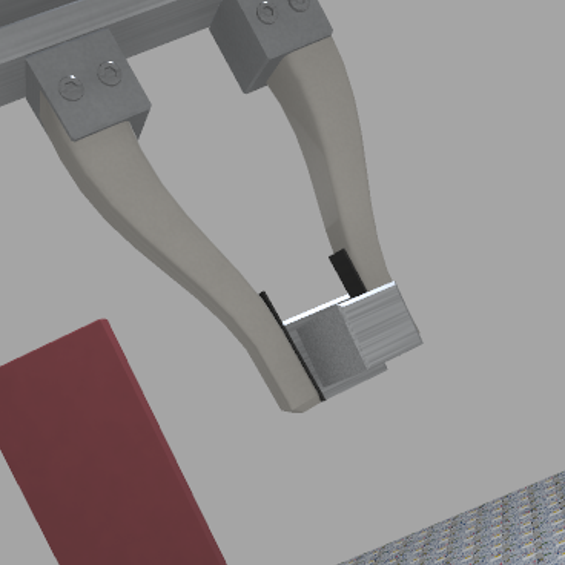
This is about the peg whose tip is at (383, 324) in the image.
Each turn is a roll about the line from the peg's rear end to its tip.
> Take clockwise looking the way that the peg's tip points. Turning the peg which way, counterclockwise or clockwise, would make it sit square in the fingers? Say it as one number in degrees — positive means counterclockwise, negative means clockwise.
-6
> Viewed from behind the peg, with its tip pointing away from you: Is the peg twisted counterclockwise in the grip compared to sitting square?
yes
